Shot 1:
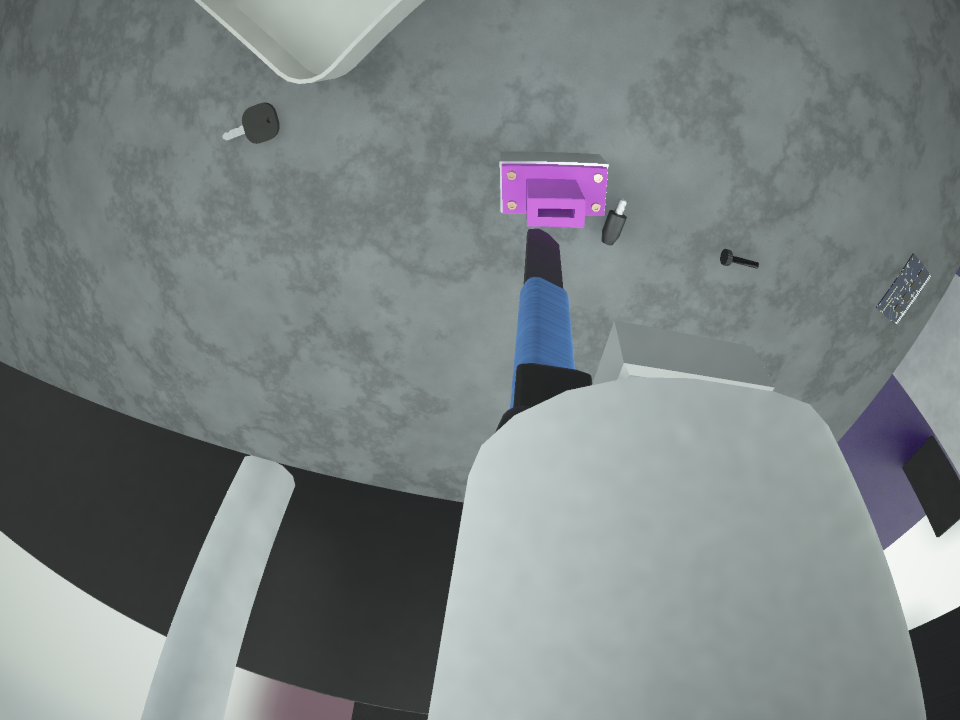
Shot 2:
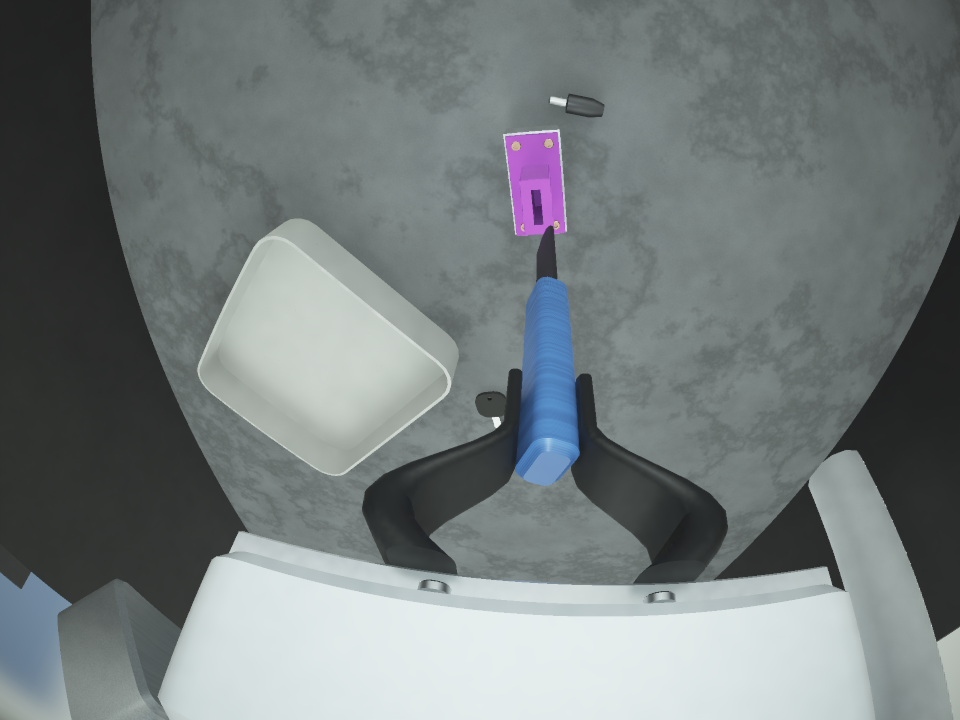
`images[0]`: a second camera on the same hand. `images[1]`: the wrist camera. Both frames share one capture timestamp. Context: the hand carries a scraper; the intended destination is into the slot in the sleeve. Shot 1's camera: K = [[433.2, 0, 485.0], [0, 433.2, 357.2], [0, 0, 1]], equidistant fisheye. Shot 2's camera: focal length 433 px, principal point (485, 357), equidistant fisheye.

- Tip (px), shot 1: (543, 231)
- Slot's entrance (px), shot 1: (556, 213)
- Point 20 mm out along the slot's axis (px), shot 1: (559, 228)
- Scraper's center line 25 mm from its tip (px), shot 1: (543, 254)
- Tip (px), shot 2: (544, 233)
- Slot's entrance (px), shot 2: (537, 207)
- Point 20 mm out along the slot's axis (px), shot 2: (537, 220)
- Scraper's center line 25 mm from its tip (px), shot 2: (545, 257)
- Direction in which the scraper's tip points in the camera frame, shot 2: [0.11, -0.63, 0.77]
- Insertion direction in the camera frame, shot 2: [0.11, -0.59, 0.80]
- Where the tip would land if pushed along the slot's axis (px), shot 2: (544, 221)
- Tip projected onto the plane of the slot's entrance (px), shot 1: (541, 218)

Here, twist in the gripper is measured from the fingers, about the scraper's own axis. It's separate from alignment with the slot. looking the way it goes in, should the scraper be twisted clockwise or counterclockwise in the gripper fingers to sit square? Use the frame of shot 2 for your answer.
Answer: counterclockwise

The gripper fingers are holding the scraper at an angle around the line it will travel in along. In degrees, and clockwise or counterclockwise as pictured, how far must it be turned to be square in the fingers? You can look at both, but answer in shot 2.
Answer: 19 degrees, counterclockwise

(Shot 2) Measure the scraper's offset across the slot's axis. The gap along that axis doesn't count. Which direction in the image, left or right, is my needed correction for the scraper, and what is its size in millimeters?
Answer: Left, 3 mm

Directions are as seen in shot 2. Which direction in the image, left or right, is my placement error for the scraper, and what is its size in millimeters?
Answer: Right, 3 mm

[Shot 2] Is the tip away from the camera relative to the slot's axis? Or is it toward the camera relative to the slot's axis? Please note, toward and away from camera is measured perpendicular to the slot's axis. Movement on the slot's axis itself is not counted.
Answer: Away

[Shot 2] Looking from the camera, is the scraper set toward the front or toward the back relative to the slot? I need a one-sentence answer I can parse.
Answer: It is set toward the back.

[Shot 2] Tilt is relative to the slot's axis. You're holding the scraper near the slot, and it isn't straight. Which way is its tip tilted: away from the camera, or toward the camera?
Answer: toward

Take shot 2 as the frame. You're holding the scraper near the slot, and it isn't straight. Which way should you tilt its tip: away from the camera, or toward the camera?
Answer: away

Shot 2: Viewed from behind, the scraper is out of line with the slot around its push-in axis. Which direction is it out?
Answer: Clockwise
